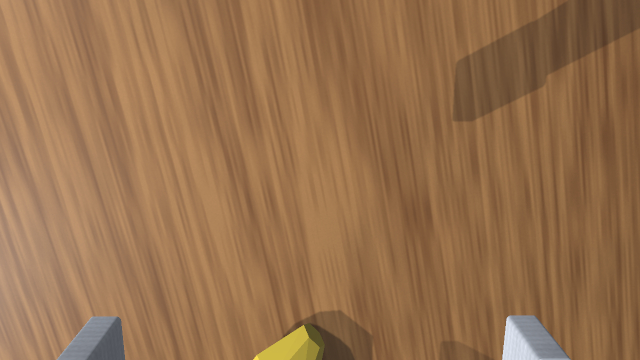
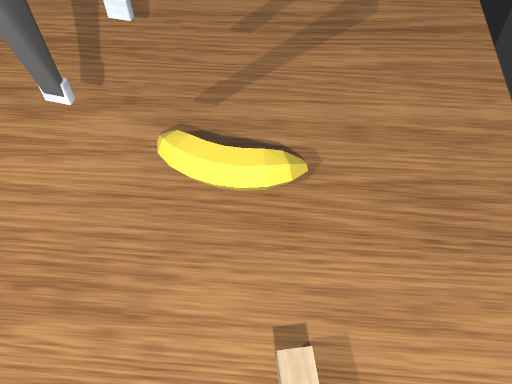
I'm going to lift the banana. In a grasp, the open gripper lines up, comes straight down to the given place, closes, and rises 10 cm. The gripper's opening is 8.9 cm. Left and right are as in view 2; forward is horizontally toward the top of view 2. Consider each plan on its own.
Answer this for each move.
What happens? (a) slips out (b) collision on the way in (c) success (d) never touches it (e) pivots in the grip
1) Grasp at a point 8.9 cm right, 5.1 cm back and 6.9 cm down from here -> c
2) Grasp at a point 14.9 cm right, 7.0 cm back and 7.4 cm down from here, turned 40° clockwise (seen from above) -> a
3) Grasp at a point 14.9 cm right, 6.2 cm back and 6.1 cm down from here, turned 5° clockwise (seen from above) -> a
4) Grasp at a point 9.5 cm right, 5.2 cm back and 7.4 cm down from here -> c
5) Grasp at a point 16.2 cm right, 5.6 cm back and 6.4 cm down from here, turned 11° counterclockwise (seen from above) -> d
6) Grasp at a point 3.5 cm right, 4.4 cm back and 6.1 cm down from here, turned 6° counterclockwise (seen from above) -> a
